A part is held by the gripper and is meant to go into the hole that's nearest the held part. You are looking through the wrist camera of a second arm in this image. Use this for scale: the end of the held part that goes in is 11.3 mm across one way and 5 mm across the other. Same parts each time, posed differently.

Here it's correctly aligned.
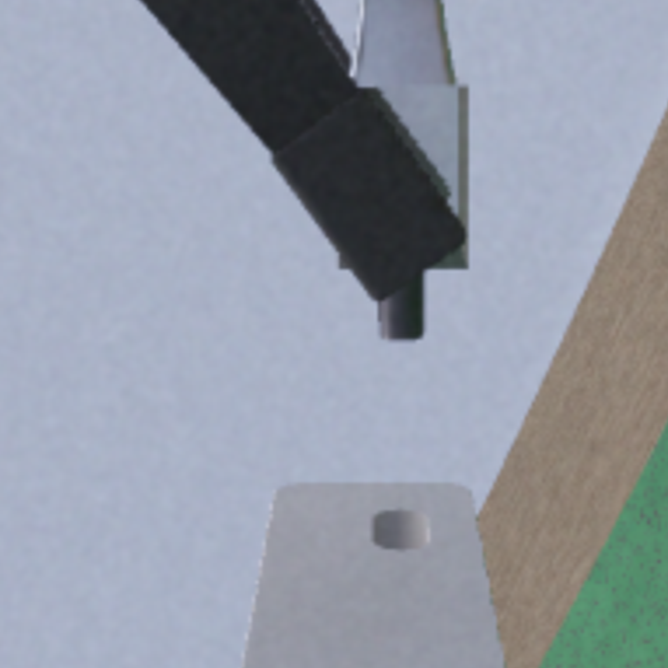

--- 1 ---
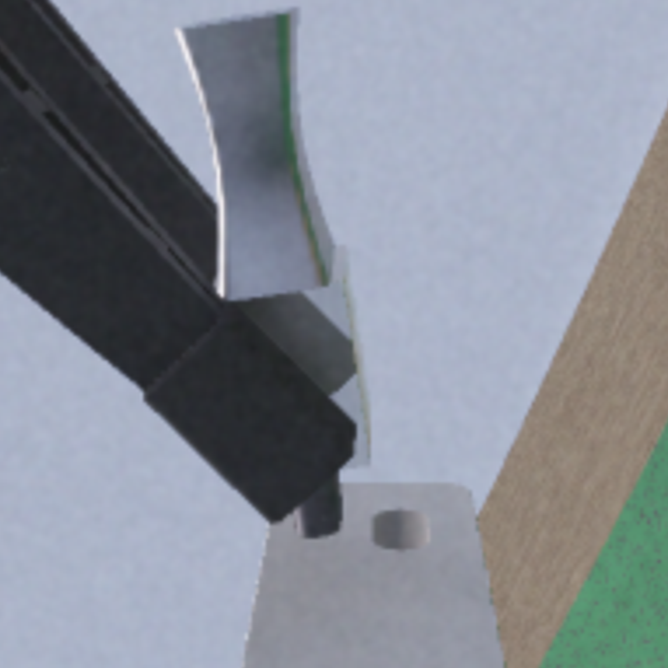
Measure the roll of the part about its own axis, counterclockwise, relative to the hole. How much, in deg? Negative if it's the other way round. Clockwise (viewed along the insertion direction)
0
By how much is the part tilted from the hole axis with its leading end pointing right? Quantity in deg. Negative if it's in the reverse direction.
+8
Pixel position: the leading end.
(320, 519)
